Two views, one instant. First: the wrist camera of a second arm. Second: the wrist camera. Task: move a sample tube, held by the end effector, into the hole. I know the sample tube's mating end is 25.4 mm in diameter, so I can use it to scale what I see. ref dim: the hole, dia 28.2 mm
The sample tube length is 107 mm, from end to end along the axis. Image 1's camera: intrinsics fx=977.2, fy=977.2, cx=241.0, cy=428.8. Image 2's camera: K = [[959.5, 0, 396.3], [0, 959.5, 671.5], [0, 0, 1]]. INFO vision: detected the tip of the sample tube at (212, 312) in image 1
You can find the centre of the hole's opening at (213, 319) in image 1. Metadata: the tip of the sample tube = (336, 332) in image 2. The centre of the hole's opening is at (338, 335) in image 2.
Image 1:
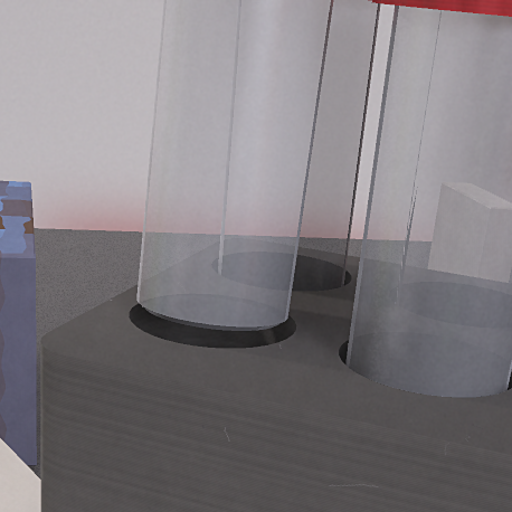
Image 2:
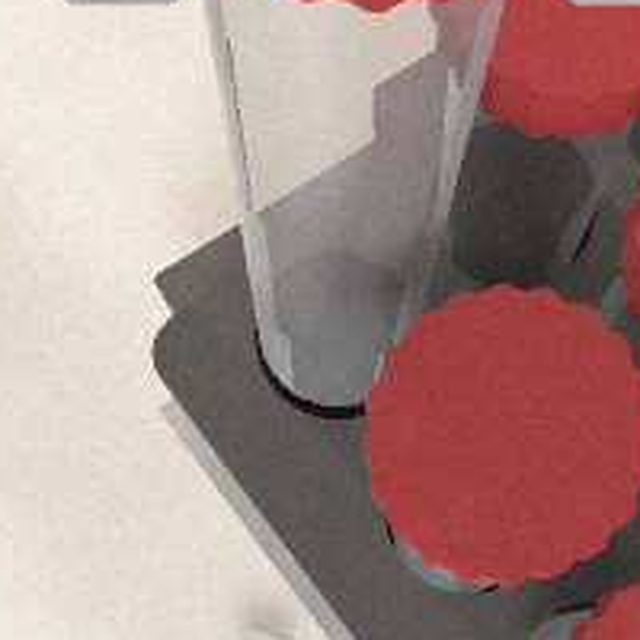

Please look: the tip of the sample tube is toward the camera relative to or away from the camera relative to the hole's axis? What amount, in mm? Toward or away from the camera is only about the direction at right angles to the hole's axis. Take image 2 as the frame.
0.1 mm away
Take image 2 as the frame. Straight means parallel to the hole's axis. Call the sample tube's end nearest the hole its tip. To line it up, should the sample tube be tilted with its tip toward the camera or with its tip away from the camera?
Tilt it 2° with its tip away from the camera.
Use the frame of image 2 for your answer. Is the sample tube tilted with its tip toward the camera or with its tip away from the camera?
It's tilted 2° with its tip toward the camera.
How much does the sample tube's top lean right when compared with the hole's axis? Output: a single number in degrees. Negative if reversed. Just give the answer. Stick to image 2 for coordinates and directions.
5
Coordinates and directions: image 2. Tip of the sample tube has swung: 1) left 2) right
1
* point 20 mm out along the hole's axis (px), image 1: (222, 199)
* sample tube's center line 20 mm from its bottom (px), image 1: (226, 190)
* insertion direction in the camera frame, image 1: [-0.08, 0.91, 0.42]
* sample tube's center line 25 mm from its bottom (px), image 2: (339, 266)
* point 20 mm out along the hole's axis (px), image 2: (330, 291)
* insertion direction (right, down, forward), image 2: [0.00, -0.03, 1.00]
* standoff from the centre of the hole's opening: 1.2 mm
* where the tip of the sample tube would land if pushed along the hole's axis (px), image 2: (336, 334)
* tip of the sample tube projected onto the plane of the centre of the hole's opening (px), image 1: (211, 319)
